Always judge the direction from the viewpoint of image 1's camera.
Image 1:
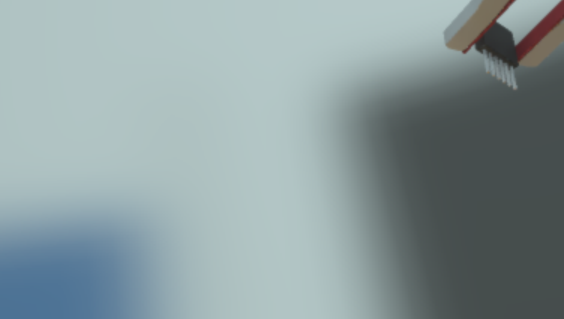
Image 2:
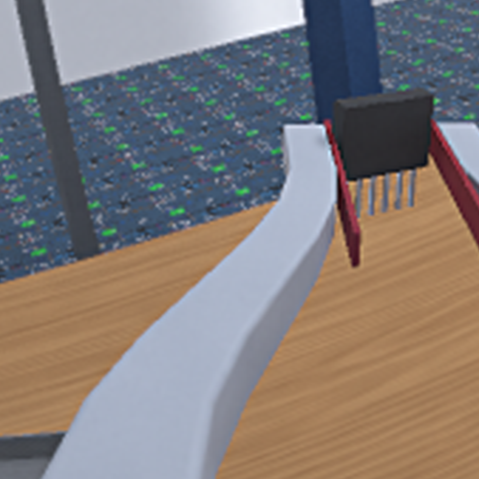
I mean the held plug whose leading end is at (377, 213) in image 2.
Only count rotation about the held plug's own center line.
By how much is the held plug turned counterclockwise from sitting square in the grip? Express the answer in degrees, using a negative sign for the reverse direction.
-21
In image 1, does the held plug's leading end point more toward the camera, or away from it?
Toward
